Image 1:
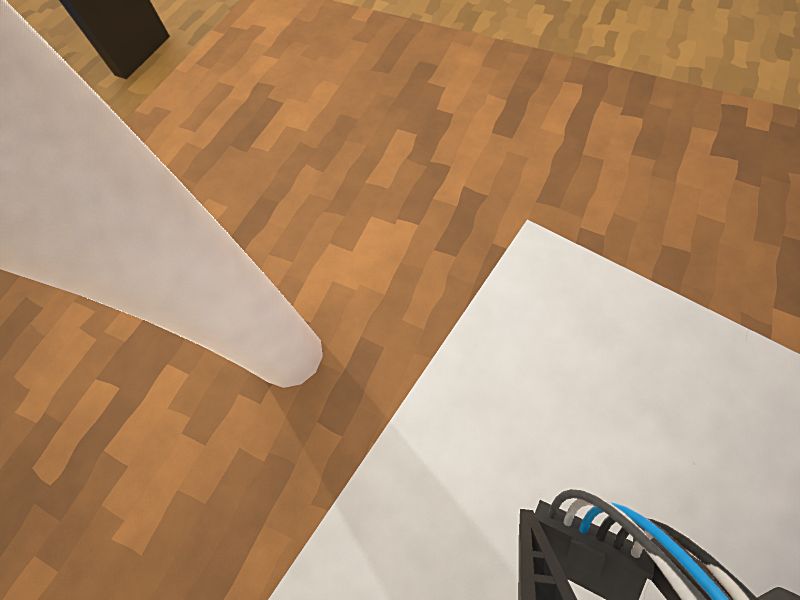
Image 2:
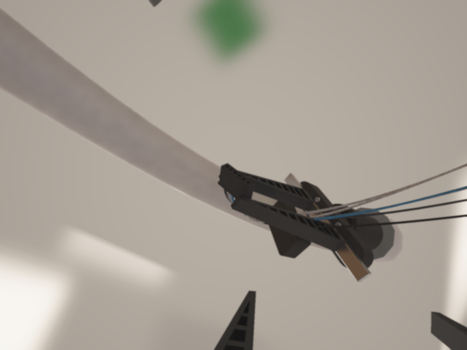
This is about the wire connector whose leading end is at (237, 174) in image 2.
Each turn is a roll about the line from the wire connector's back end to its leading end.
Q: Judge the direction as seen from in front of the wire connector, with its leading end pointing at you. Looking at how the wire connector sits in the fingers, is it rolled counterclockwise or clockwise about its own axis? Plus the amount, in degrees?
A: Counterclockwise, 25°
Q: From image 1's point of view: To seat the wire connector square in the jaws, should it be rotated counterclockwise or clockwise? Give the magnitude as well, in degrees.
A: Counterclockwise, 25°
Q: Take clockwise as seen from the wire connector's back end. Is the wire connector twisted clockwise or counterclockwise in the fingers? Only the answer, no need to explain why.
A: Clockwise
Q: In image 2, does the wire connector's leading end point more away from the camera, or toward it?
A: Toward
